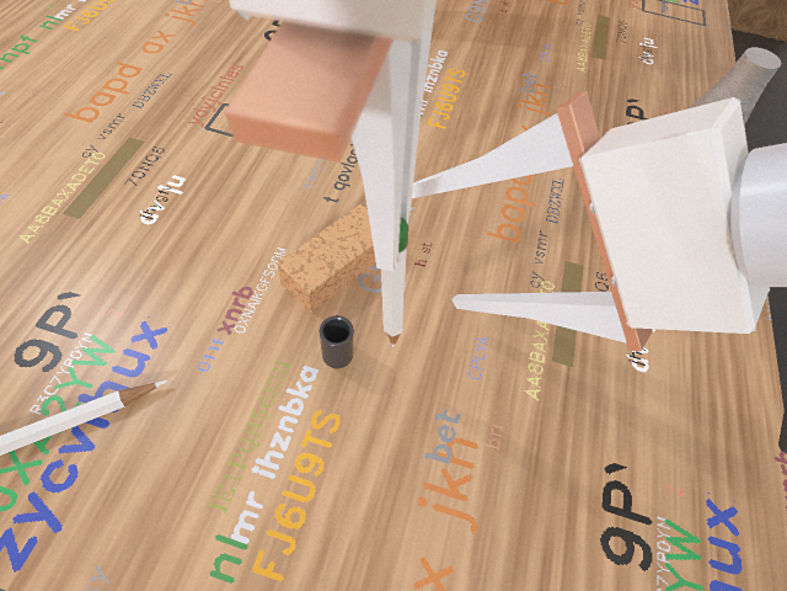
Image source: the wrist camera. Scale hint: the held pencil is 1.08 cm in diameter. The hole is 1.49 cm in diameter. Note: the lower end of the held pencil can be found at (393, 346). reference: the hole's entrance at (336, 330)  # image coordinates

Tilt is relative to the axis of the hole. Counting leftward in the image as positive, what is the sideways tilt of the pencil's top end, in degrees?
5°

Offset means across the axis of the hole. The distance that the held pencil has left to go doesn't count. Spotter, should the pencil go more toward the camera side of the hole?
No

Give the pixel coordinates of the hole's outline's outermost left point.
(323, 329)

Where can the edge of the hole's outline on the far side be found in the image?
(337, 318)

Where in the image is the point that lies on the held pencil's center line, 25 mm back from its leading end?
(393, 326)

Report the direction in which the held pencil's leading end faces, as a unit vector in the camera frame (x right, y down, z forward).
[0.00, 0.49, 0.87]

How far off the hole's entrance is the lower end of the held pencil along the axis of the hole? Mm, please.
5 mm

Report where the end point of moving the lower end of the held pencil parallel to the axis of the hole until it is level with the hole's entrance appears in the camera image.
(392, 350)

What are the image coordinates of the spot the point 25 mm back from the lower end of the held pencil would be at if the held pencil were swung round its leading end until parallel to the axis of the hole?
(397, 325)
